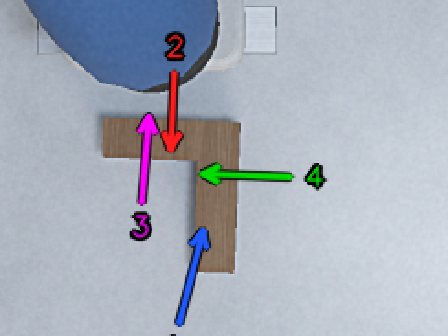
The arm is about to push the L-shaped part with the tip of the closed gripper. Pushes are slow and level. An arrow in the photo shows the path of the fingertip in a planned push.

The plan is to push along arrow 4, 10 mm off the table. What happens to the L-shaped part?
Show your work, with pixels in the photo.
The push goes from [289, 176] to [203, 173].
In the photo, it goes mostly left.
The center of mass is at [192, 173].
The push's line passes through the center of mass.
Pushing left, through the center of mass, slides it with almost no turn.
Answer: It slides along with almost no turn.
